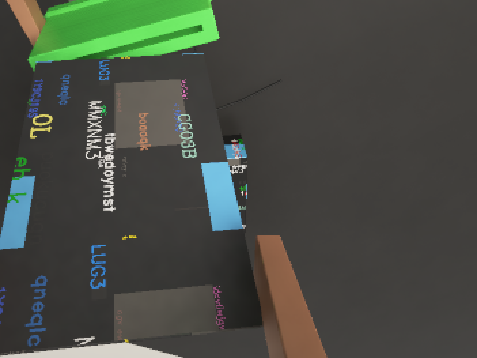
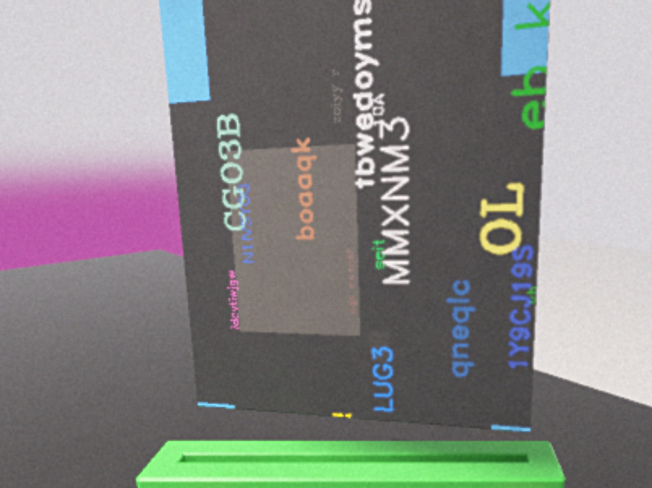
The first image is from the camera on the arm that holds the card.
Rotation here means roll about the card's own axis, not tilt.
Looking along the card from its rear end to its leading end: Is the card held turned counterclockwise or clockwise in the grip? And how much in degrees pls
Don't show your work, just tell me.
Clockwise, 1°
